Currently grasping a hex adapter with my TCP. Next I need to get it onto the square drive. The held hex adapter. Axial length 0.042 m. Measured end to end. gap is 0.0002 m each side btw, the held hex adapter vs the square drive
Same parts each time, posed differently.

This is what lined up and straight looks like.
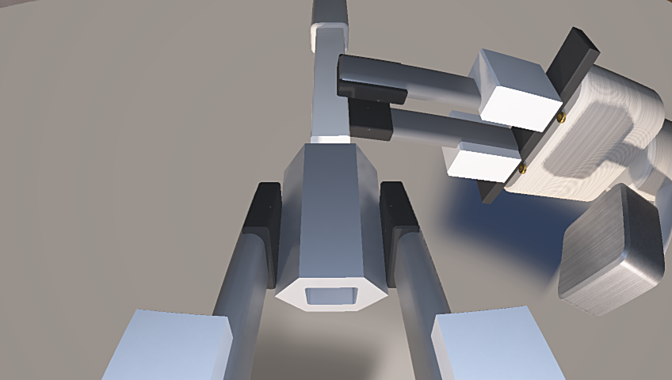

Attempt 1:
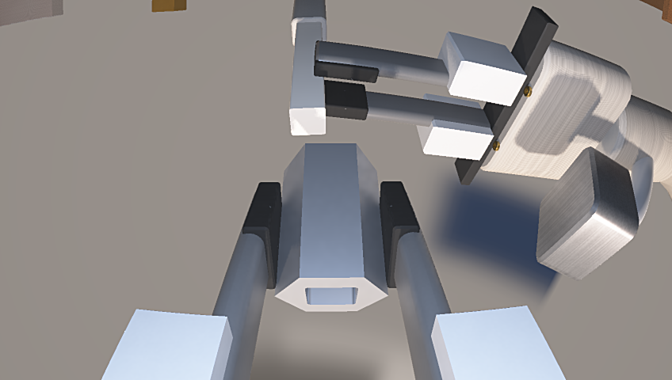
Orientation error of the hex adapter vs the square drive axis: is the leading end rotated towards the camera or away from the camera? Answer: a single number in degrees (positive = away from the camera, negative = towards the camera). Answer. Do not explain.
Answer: -3
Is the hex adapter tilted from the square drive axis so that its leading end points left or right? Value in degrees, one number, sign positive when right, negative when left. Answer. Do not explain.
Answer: +2
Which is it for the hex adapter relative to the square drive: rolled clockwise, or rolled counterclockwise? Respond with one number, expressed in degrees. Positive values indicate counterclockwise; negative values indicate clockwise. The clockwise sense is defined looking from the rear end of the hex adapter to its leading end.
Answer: 0
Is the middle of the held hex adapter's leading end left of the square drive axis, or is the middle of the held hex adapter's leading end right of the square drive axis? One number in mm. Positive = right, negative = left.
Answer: +7.2

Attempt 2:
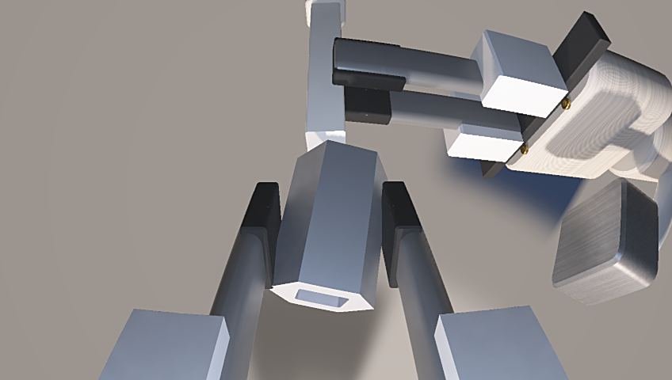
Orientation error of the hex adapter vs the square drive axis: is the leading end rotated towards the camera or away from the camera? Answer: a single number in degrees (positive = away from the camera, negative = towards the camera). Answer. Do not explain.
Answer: +3
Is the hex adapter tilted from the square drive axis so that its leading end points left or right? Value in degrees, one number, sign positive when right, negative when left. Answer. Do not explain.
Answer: +10
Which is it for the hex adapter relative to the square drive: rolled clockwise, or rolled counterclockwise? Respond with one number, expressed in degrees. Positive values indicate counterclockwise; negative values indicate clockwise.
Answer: -12
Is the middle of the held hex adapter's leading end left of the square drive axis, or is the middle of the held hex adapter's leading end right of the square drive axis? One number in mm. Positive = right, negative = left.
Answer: +5.4
